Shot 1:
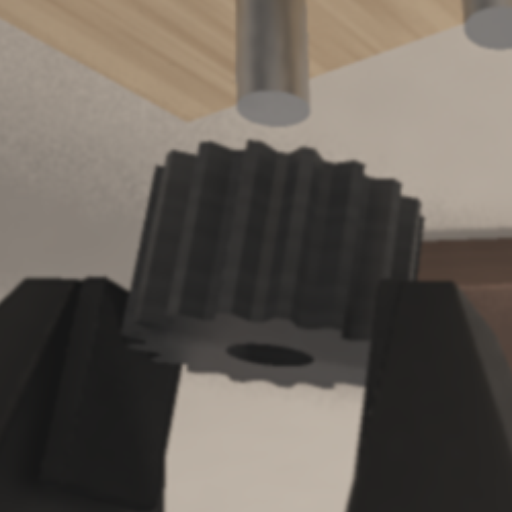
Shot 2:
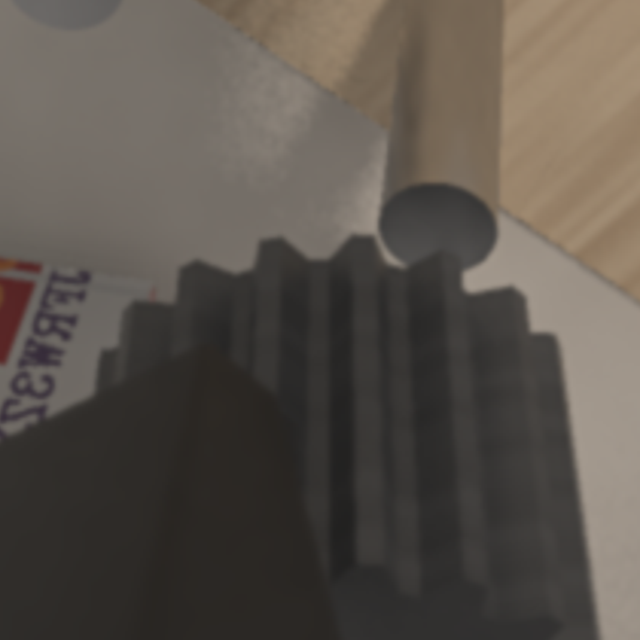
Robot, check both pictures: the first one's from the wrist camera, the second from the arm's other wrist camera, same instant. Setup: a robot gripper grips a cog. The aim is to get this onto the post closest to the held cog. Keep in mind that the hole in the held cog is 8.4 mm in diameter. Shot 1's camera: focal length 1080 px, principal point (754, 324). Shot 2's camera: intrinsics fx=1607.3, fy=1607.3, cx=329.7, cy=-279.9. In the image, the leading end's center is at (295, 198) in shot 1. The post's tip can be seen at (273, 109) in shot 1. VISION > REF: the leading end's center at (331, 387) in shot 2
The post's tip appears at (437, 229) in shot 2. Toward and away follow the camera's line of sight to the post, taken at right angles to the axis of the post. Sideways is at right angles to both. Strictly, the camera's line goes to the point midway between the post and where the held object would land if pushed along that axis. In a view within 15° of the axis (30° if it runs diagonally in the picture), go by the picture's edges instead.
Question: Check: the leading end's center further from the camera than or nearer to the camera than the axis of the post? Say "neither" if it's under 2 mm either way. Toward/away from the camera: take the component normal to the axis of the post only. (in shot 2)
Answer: neither
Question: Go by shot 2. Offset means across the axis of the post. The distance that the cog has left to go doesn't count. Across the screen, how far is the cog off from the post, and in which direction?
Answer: 5 mm to the left
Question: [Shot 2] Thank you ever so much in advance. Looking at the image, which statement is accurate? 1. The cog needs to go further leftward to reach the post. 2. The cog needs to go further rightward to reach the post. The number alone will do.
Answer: 2
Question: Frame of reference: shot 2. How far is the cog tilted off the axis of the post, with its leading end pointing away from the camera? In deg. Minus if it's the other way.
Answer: -7
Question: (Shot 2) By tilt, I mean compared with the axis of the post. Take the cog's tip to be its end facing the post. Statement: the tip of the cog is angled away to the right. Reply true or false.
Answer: false
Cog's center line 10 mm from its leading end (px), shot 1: (281, 285)
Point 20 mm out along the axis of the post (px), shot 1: (277, 267)
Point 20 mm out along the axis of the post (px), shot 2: (417, 492)
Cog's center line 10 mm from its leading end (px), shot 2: (331, 559)
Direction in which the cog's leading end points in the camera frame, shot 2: [0.00, -0.55, 0.84]
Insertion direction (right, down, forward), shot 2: [0.11, -0.43, 0.90]
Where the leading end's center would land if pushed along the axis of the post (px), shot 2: (355, 215)
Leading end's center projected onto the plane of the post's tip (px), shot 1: (291, 86)
